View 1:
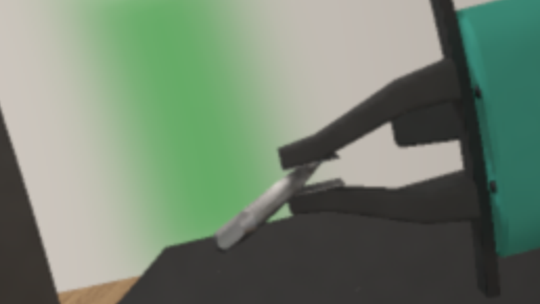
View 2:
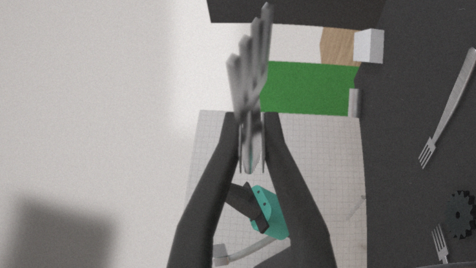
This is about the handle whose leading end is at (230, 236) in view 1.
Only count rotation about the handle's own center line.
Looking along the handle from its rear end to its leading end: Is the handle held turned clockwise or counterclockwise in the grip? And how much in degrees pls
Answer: 28° clockwise
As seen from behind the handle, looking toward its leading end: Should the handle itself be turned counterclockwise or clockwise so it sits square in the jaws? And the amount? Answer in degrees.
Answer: 28° counterclockwise
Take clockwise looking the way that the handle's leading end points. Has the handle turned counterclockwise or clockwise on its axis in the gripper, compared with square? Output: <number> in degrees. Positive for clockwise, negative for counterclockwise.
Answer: 28
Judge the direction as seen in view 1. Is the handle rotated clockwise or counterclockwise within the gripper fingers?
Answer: counterclockwise
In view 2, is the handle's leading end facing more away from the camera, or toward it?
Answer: away
